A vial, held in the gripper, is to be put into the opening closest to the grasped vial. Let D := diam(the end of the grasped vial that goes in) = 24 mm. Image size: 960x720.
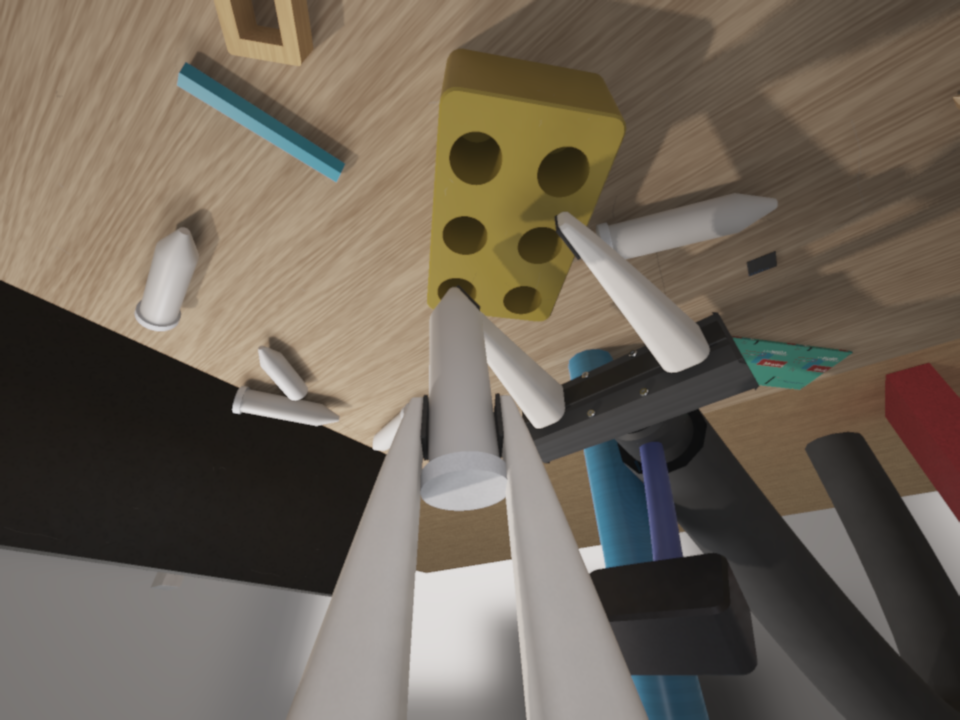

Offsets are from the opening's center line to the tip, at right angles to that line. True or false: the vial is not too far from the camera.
False
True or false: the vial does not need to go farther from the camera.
True
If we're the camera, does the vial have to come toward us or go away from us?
toward us
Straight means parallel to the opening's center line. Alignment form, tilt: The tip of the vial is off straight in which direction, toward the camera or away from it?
The tip is off straight by 5° away from the camera.
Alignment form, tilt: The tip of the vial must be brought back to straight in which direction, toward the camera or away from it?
The tip must be brought back 5° toward the camera.
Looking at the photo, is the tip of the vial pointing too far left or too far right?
It's pointing too far left.
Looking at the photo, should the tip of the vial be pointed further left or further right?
It should be pointed further right.
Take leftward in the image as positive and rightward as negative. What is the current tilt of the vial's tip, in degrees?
4°
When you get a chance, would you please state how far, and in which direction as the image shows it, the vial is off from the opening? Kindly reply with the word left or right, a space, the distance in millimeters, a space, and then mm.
left 4 mm
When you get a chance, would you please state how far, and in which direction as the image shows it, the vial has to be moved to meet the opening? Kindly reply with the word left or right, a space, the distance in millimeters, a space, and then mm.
right 4 mm
